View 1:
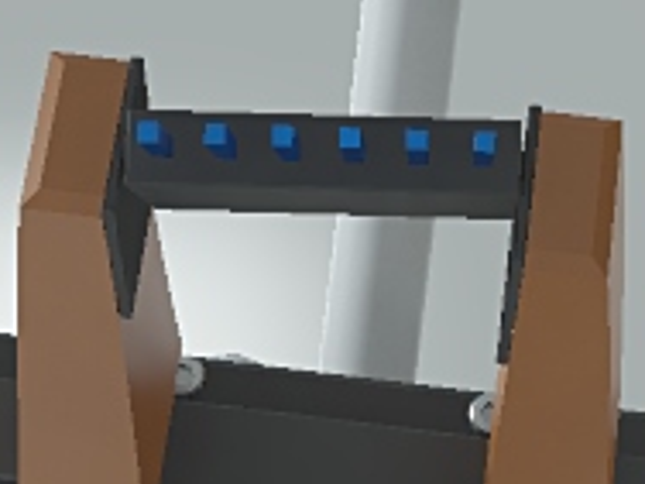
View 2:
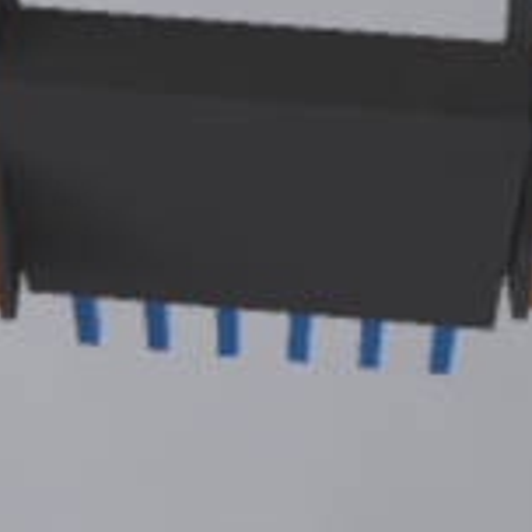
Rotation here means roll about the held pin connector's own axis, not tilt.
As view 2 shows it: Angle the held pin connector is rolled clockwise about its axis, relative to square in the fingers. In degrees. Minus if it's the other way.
5.3

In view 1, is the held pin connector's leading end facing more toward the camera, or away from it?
Toward

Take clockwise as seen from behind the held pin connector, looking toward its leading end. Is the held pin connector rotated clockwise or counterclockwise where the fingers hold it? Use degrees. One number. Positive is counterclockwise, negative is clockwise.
-5.3

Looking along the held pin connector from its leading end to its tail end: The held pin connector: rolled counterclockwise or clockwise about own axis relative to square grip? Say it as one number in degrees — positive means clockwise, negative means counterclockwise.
-5.3

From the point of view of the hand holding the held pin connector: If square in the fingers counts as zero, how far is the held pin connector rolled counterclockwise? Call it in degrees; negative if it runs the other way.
-5.3
